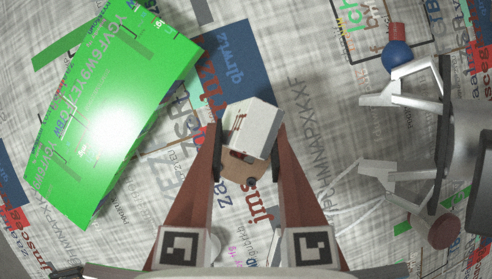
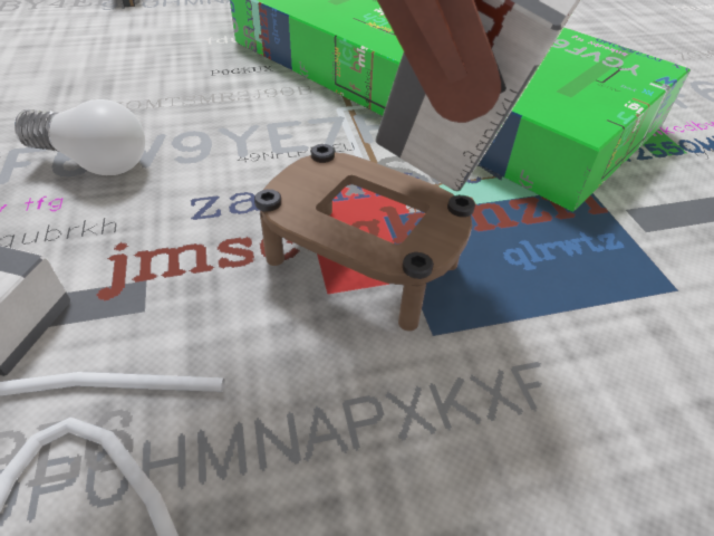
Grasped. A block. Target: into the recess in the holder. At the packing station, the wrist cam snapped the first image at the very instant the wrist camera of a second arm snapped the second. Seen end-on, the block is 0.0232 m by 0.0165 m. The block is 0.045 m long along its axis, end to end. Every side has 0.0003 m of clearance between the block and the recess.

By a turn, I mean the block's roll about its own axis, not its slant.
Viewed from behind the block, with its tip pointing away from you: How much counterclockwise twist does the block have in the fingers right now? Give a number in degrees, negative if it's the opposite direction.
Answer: -22.4

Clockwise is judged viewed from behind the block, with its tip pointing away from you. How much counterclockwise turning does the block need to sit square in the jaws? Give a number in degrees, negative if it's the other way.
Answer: +22.4

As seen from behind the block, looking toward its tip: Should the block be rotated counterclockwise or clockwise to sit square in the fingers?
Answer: Counterclockwise
